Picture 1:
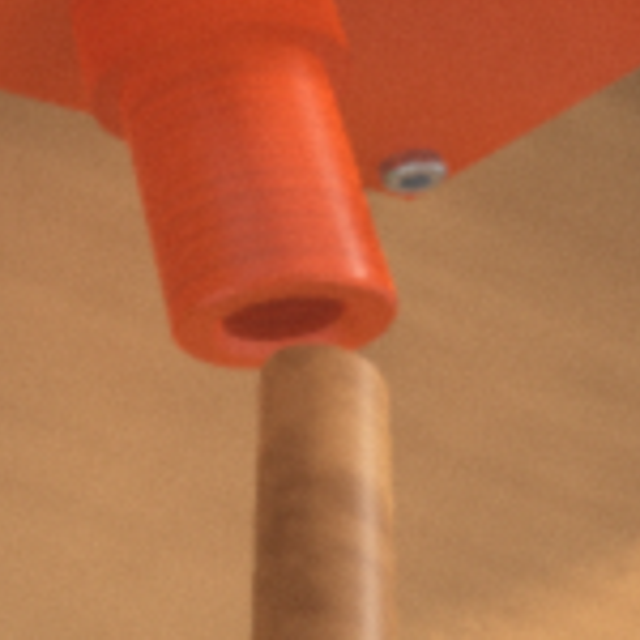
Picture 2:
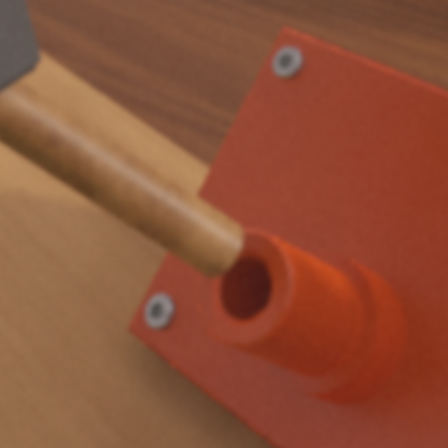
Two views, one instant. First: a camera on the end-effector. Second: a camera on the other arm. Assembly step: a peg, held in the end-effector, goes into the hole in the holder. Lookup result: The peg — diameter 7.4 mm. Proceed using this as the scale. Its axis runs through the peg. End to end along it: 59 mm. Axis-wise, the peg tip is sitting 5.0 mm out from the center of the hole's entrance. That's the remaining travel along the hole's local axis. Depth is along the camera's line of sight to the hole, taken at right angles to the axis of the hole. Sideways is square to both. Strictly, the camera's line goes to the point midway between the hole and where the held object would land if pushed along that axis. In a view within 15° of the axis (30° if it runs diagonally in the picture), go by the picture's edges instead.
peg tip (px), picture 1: (322,385)
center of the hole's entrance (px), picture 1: (285,327)
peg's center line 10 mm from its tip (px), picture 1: (323,529)
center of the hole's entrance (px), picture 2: (242,286)
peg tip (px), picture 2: (222,250)
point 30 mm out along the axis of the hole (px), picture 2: (87,215)
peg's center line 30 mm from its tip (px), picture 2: (27,122)
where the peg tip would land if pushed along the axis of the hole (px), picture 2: (245,261)
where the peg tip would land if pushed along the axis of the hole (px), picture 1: (300,307)
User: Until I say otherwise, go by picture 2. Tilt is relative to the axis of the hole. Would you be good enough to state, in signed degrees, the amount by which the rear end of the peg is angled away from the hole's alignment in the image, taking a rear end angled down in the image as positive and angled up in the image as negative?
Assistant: -7°
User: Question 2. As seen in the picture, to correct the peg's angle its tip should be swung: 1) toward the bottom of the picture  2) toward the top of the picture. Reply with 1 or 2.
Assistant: 2
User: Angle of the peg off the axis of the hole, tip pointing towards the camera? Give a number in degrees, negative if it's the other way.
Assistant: 23
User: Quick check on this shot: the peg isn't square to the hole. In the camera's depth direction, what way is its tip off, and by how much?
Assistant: Toward the camera, 23°
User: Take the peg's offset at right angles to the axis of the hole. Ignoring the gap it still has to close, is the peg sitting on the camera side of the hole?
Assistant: No
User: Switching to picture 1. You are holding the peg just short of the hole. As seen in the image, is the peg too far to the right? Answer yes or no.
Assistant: Yes
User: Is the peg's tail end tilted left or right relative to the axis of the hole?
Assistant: left
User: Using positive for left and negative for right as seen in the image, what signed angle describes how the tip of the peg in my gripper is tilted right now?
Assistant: -12°
